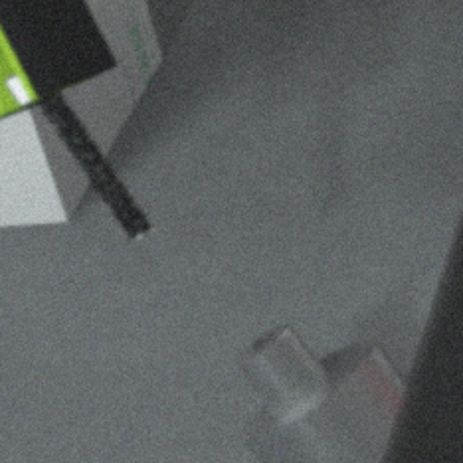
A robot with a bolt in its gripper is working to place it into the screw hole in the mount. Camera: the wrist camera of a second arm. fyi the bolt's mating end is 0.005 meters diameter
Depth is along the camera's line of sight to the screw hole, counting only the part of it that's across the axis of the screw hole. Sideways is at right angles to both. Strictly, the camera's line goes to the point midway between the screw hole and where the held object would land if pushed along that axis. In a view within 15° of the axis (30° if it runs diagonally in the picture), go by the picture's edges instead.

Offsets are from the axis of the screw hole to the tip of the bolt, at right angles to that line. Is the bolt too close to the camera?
No.
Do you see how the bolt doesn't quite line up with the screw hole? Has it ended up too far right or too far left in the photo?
It's ended up too far left.
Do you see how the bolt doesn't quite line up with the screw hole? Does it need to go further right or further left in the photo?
It needs to go further right.
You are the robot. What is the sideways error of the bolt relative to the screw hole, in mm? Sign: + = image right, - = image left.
-4 mm
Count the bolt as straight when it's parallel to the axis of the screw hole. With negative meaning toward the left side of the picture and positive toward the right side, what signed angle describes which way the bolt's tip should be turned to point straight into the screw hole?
+4°
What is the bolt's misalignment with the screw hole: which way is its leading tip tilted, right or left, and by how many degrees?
Left, 4 degrees
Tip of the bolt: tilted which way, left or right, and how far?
4° to the left
